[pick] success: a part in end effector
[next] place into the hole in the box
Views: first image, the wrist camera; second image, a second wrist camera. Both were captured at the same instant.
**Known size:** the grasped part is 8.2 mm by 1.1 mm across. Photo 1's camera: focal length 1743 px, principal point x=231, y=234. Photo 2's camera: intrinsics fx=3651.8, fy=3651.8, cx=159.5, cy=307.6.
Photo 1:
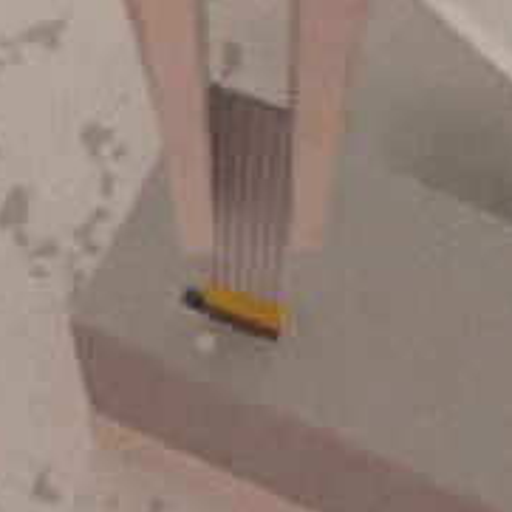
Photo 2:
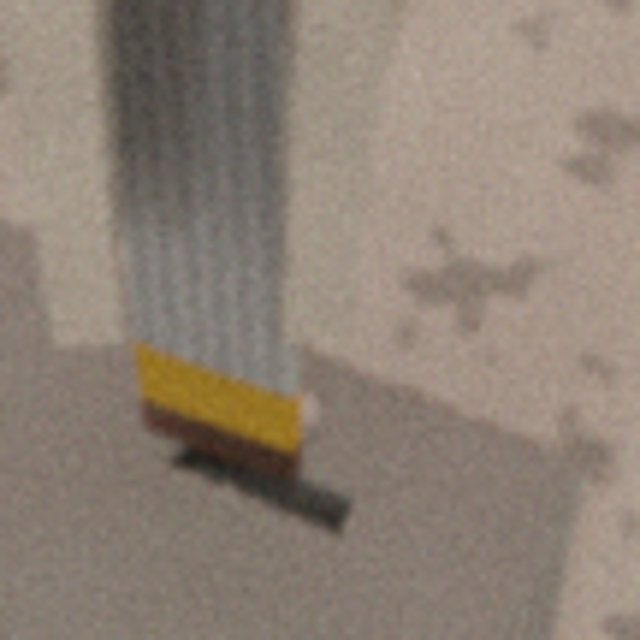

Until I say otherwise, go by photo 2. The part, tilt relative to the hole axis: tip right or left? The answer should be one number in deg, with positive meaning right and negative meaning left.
1
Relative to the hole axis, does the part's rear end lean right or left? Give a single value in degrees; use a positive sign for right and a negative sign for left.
-1
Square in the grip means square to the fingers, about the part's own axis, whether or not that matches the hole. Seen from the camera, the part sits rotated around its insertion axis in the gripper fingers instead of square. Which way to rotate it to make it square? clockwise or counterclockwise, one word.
counterclockwise
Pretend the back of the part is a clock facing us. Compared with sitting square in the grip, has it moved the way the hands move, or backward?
It has moved the way the hands move, 23°.
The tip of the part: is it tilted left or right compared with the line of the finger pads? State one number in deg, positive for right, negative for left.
2
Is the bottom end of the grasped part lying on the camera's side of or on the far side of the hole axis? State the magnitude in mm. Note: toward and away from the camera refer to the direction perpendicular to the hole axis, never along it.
1.6 mm to the far side
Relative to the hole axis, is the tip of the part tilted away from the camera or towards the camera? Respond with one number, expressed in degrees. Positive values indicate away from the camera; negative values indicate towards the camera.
-1
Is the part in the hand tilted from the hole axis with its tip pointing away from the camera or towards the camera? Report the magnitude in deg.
1 degree towards
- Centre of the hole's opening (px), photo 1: x=223, y=311
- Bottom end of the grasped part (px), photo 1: x=242, y=324
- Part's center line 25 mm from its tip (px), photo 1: x=248, y=229
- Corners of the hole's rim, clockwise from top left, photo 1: x=188, y=286, x=266, y=320, x=258, y=336, x=179, y=302
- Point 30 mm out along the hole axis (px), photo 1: x=218, y=187
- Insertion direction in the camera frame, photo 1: [0.01, 0.41, 0.91]
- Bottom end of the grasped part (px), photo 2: x=223, y=448
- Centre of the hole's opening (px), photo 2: x=264, y=479
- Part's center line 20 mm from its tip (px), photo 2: x=209, y=270
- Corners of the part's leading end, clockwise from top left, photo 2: x=152, y=412, x=302, y=466, x=295, y=484, x=144, y=429
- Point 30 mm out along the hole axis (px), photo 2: x=265, y=213
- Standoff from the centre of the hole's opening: 0.3 mm
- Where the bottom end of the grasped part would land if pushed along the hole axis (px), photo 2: x=223, y=450
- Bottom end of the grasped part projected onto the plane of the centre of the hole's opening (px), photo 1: x=242, y=325
